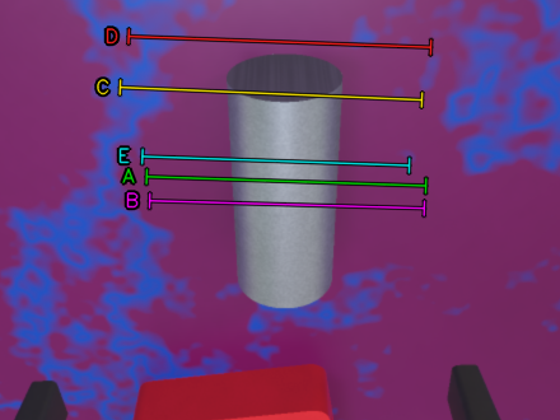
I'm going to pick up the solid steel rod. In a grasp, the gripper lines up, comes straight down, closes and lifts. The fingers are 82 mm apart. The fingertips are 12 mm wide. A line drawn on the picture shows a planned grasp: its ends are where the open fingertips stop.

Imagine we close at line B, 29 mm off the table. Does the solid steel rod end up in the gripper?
No
